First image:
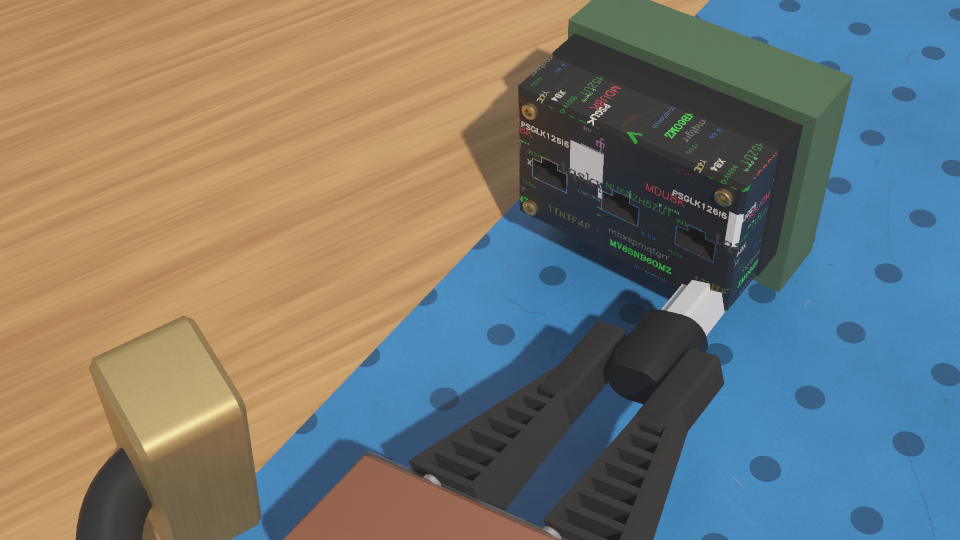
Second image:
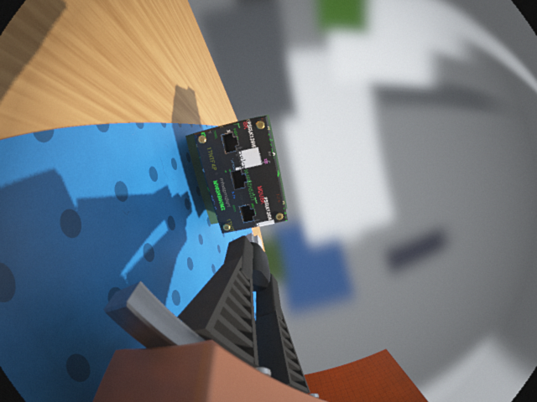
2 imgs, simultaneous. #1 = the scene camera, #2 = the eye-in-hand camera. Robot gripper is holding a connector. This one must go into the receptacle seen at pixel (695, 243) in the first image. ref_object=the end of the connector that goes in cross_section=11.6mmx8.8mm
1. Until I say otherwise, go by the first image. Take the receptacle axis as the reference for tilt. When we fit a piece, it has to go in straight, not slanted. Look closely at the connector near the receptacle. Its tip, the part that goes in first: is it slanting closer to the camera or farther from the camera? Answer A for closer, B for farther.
B

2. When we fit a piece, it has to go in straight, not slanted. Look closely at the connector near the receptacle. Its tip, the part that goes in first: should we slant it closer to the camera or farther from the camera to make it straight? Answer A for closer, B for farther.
A

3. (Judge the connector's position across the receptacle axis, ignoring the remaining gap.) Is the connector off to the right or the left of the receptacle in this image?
The right

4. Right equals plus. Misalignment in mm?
11 mm

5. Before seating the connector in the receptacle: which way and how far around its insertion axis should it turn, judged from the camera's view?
clockwise 16°

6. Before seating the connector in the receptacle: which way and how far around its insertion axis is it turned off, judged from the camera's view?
counterclockwise 16°

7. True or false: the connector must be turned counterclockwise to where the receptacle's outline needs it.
False

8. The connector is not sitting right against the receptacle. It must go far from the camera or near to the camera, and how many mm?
Far from the camera, by 6 mm.

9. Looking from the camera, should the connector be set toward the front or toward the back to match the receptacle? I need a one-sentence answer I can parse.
It should be set toward the back.
